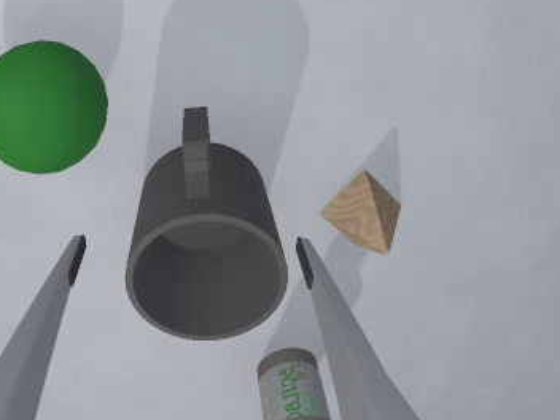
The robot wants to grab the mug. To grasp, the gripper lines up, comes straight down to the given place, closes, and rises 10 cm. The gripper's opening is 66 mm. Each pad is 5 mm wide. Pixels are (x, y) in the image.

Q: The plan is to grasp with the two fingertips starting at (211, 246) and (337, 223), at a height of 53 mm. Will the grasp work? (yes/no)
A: yes
